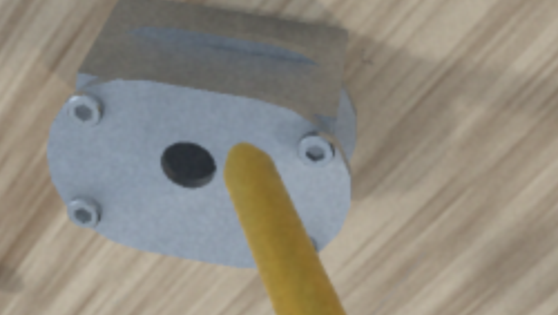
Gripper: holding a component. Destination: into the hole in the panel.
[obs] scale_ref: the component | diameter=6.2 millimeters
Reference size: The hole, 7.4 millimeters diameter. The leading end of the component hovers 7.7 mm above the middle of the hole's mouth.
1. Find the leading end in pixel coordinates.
(242, 156)

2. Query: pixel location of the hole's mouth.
(188, 165)

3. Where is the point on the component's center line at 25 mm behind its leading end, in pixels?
(296, 282)

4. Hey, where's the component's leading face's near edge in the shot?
(246, 142)

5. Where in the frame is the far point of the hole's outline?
(182, 186)

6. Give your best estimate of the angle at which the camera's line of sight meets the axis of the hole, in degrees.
37°

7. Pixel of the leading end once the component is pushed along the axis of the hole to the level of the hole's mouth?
(251, 120)

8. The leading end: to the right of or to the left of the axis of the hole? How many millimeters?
Right, 6 mm

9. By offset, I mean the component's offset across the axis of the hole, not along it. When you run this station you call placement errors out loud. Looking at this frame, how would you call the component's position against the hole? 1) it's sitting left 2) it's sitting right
2

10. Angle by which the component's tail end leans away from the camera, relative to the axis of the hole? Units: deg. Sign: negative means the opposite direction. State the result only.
-10

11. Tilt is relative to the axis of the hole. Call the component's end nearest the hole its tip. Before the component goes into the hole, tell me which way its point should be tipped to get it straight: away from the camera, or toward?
Toward

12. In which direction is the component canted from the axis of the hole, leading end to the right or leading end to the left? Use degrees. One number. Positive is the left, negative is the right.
18

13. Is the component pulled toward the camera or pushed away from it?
pulled
